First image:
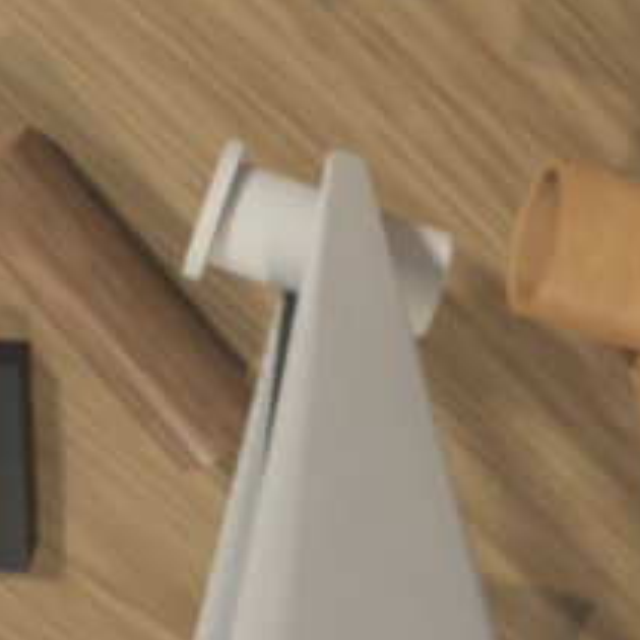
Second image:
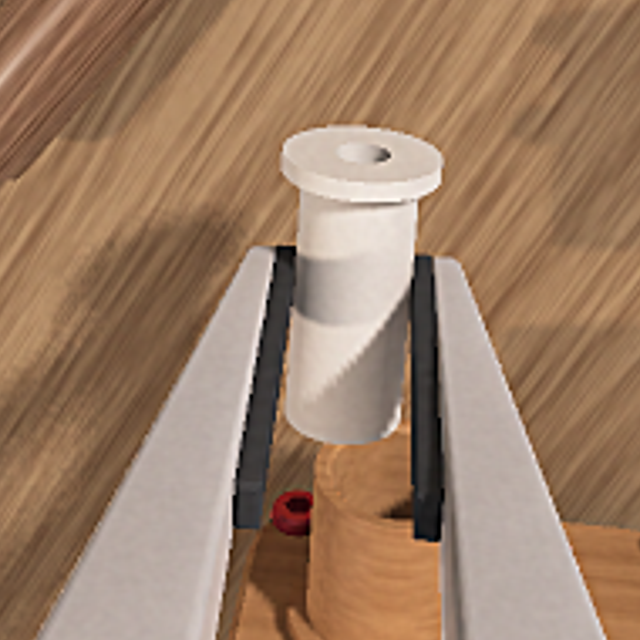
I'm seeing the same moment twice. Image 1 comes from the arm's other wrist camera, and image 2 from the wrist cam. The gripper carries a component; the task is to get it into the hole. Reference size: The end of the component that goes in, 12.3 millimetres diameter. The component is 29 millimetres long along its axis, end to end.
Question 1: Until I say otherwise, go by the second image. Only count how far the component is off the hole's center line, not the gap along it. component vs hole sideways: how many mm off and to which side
6.9 mm, left
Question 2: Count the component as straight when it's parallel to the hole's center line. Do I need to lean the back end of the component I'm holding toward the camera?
Yes.
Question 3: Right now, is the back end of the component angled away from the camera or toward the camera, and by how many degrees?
Away from the camera, 4 degrees
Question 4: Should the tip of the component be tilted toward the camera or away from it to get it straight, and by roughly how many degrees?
Away from the camera, 4°
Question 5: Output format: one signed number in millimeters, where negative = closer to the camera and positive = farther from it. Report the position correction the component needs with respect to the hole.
6.6
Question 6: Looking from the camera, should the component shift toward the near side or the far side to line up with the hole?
Far side
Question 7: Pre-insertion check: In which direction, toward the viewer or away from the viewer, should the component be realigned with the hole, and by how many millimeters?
Away from the viewer, 6.6 mm
